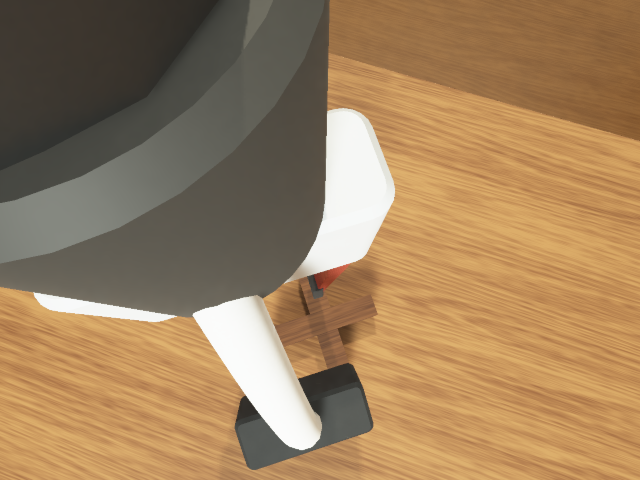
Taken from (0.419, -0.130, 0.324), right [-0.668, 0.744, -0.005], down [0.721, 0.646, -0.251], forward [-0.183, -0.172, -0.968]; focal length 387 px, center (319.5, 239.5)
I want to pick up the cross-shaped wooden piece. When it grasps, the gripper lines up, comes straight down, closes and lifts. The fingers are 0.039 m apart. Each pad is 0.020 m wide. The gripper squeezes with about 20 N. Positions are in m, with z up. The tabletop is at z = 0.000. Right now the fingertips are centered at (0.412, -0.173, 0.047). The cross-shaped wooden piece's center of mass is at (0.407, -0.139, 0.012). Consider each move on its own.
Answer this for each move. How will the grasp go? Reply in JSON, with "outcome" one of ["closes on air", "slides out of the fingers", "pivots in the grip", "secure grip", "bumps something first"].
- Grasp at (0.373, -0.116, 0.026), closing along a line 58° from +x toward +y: {"outcome": "closes on air"}
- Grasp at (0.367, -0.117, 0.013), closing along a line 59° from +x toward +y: {"outcome": "secure grip"}
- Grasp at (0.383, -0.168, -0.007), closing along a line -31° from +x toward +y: {"outcome": "bumps something first"}
